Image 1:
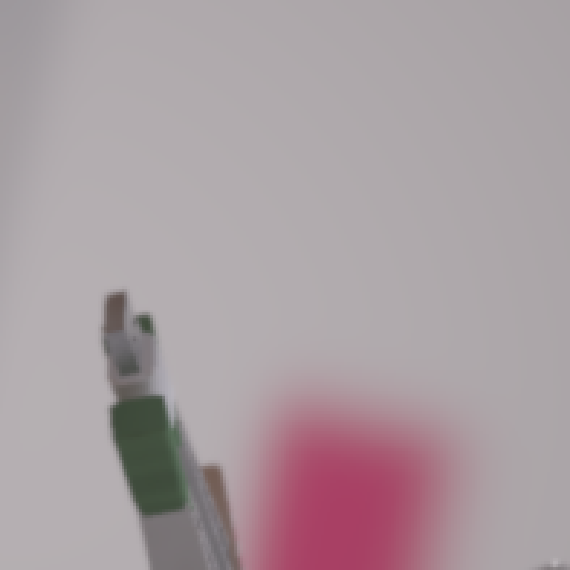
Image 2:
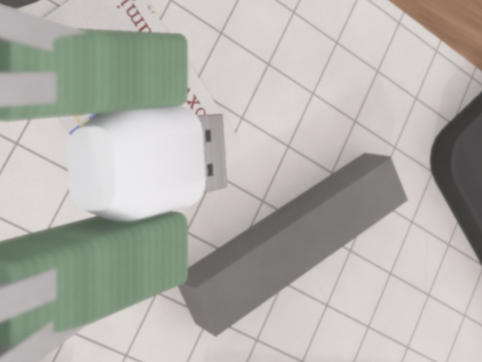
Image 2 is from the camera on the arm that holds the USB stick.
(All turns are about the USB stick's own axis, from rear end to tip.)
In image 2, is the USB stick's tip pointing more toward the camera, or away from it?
away

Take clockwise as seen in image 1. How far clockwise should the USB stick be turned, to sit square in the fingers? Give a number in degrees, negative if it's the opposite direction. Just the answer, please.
-5

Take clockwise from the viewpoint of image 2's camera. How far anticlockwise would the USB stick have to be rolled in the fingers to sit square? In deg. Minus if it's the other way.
-5
